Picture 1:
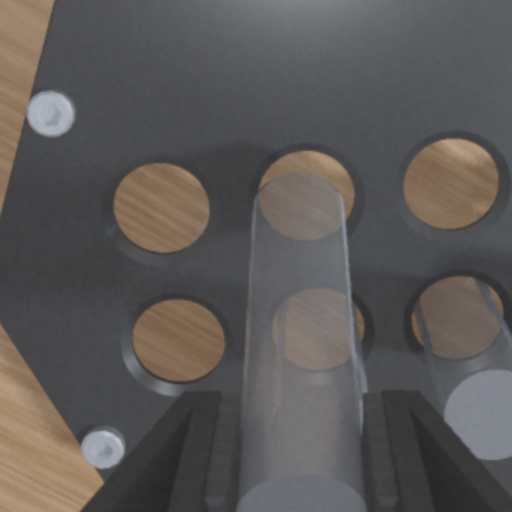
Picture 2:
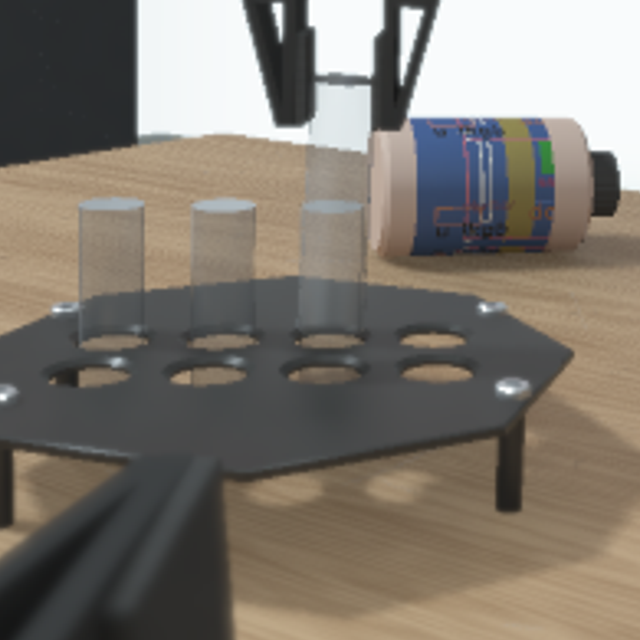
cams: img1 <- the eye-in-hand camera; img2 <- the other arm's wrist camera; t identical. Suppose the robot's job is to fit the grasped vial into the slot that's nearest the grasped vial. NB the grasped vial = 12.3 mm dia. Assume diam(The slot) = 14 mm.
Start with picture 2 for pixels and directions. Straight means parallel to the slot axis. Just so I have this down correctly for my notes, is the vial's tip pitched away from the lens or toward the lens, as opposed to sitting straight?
Toward
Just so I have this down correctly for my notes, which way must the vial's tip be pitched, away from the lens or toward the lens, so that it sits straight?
Away
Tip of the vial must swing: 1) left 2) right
2
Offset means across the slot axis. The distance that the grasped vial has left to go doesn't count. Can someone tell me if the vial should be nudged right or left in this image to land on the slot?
It should be nudged left.
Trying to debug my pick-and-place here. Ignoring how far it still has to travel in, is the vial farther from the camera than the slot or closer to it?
Closer
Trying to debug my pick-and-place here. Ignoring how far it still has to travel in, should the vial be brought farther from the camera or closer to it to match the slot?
Farther
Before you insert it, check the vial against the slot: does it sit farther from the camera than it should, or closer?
Closer
